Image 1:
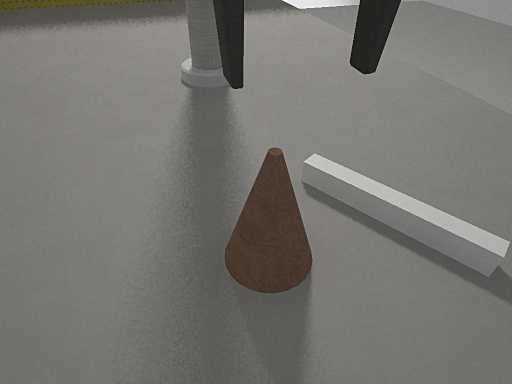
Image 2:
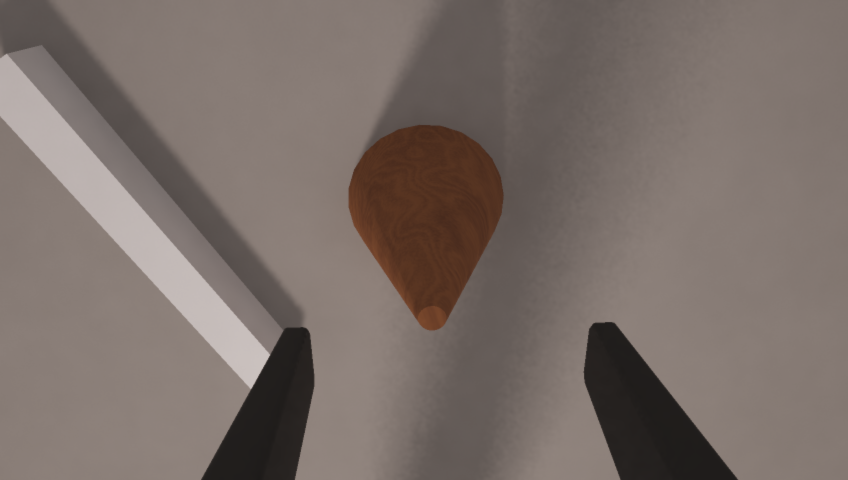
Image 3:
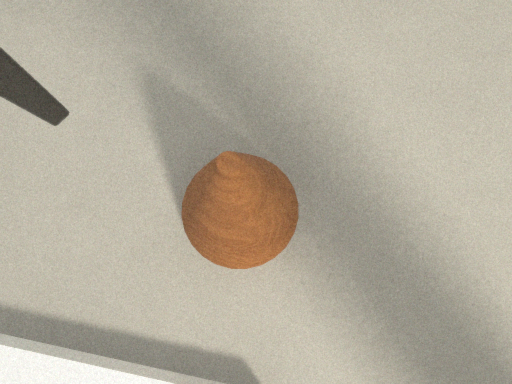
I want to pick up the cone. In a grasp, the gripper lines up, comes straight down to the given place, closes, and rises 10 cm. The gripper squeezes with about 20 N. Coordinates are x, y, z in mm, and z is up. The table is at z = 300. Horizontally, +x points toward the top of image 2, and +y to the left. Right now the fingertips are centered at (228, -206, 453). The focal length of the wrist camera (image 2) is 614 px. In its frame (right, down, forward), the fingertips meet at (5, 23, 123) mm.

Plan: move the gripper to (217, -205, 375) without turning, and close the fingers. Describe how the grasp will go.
A finger catches its edge, and pushes it aside.

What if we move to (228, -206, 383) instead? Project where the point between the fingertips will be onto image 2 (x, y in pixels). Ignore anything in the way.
(437, 217)

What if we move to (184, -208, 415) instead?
(449, 402)
